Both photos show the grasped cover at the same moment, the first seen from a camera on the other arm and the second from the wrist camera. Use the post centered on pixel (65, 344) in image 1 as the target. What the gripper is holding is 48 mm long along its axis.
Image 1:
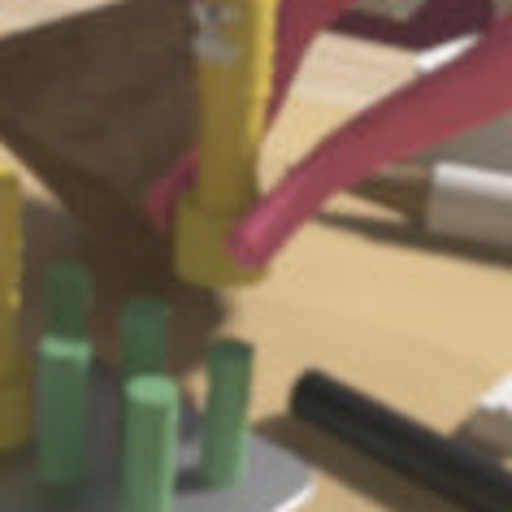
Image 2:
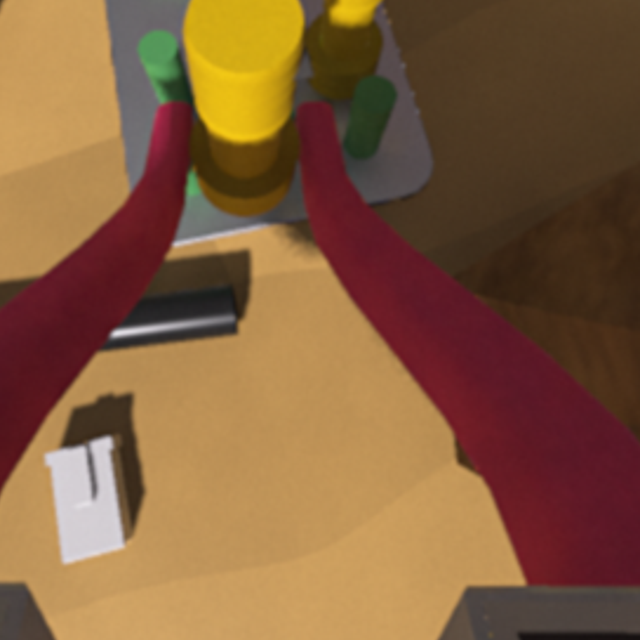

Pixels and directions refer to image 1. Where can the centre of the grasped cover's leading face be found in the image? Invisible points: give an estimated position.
(222, 271)
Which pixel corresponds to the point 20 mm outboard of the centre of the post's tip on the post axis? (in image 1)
(67, 230)
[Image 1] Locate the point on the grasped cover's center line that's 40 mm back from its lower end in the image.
(236, 38)
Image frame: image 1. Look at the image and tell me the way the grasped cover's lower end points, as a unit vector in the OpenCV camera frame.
[-0.01, 0.90, 0.43]
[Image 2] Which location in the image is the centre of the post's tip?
(253, 27)
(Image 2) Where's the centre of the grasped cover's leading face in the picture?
(244, 169)
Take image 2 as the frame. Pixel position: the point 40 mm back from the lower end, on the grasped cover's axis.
(244, 60)
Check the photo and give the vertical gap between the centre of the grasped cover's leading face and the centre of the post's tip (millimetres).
6 mm
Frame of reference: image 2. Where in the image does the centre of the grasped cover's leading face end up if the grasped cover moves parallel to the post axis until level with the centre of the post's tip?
(246, 180)
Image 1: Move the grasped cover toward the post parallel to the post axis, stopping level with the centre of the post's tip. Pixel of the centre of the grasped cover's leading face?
(220, 302)
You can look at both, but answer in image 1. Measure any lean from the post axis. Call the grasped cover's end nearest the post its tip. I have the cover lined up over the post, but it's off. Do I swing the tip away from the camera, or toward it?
Away from the camera.
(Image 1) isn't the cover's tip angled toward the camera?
yes
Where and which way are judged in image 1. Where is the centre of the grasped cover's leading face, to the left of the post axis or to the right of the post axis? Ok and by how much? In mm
right, 25 mm
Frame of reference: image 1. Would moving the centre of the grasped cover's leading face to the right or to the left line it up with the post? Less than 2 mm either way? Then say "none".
left
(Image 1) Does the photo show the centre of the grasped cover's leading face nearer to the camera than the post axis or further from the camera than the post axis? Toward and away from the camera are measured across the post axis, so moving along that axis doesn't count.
further
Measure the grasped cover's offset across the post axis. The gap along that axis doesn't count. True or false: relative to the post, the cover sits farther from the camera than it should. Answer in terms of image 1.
True
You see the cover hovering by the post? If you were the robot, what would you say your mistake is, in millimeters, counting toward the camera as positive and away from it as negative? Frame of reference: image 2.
+31 mm
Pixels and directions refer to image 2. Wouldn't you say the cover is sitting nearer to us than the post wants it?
Yes
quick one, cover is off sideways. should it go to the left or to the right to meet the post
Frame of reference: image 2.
to the right
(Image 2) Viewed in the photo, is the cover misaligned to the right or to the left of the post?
Left
